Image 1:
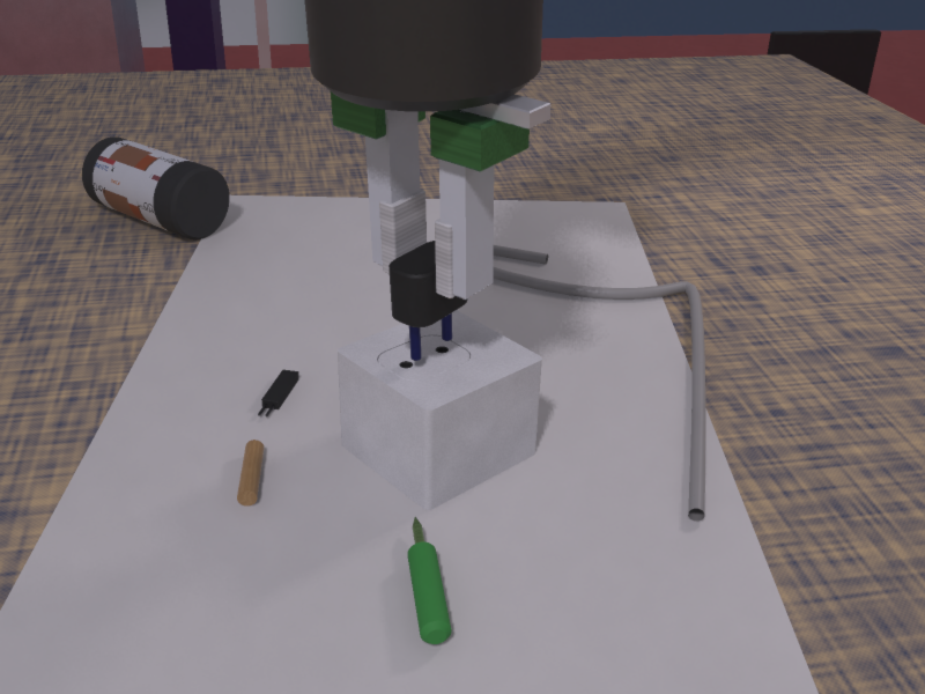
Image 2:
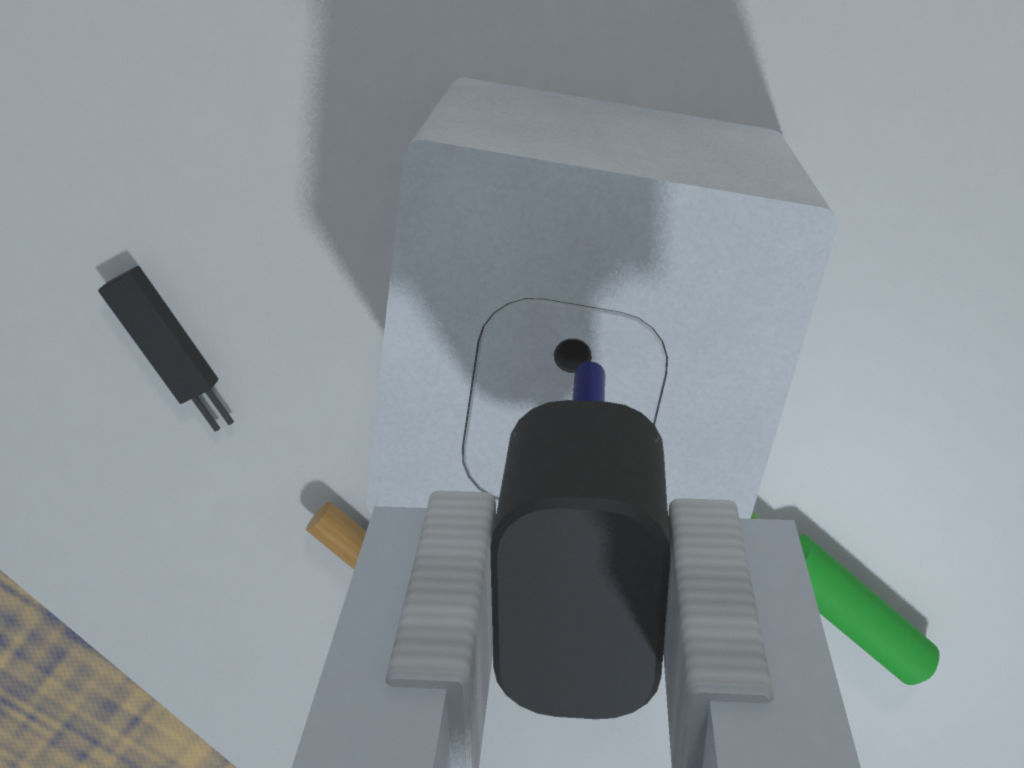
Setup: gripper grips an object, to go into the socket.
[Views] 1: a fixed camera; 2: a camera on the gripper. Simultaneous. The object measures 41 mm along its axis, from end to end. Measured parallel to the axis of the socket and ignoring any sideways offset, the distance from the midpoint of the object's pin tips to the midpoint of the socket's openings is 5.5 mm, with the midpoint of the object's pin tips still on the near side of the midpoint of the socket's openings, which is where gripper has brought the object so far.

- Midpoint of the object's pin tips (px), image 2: [588, 430]
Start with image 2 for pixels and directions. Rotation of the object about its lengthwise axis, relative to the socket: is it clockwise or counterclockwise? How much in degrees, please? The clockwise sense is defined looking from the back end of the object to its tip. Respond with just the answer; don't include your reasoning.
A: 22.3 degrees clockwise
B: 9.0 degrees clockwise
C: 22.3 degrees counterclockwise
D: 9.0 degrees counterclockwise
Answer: D
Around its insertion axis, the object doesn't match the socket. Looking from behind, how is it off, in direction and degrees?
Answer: Counter-clockwise by 9.0°
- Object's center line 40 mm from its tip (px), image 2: [578, 614]
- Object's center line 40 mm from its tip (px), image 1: [428, 259]
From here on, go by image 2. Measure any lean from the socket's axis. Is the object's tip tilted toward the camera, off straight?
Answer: Yes.
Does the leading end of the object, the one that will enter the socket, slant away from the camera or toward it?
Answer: toward
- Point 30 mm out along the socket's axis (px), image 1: [424, 291]
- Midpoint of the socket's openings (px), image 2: [561, 412]
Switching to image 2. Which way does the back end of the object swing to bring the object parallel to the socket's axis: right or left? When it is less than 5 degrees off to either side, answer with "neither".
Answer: neither
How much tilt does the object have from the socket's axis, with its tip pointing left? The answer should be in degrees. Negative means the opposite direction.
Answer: -0.7
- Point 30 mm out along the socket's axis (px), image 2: [553, 522]
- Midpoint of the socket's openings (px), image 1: [424, 357]
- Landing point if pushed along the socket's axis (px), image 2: [589, 413]
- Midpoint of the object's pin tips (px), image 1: [431, 348]
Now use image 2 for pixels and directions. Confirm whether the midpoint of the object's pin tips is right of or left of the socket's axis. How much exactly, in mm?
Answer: Right, 4.1 mm
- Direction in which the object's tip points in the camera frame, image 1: [0.02, 0.85, 0.52]
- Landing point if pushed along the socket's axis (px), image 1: [431, 360]
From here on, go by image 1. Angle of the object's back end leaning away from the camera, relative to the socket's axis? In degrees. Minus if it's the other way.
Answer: -1.6
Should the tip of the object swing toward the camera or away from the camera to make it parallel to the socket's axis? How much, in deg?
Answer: Toward, 1.6 degrees
